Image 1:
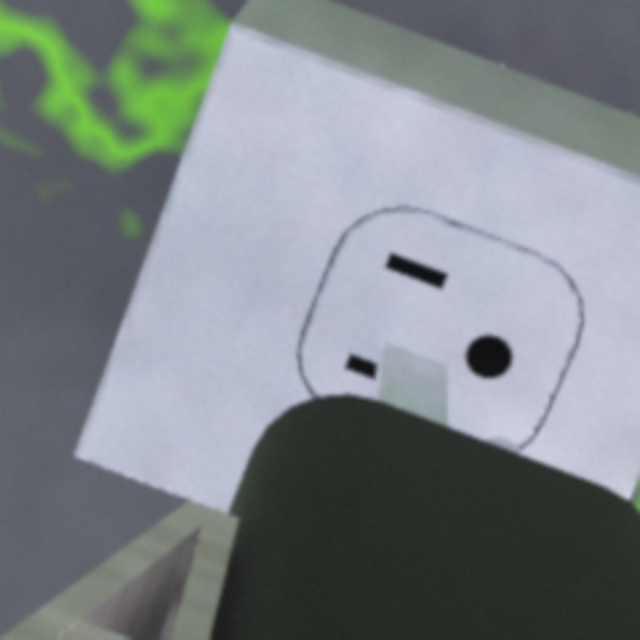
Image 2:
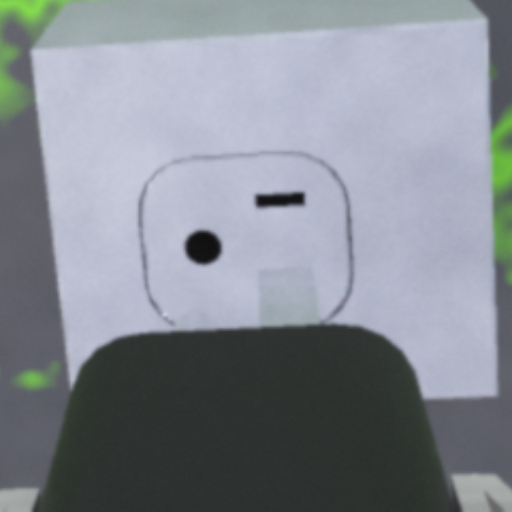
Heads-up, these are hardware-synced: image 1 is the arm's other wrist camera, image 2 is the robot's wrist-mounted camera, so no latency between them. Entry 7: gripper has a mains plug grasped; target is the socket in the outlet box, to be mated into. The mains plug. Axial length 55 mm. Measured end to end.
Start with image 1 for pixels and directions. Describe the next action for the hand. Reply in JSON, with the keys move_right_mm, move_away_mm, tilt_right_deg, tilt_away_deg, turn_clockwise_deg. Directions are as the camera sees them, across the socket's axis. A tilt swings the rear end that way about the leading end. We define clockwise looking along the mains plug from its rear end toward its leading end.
{"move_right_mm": 0.0, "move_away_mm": -0.1, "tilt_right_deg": 0, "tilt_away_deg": 0, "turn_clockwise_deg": 0}
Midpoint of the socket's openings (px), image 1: (439, 338)
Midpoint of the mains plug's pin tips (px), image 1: (439, 436)
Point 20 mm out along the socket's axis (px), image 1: (439, 426)
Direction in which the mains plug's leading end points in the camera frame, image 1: [0.07, -0.17, 0.98]
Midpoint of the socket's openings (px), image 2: (245, 245)
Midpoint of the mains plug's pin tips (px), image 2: (245, 324)
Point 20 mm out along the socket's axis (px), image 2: (245, 318)
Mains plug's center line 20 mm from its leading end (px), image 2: (245, 427)
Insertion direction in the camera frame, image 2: [0.07, -0.21, 0.97]
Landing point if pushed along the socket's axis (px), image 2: (245, 244)
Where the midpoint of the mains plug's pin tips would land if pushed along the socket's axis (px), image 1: (438, 338)
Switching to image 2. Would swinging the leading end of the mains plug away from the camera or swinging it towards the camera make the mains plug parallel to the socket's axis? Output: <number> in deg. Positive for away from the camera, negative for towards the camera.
0
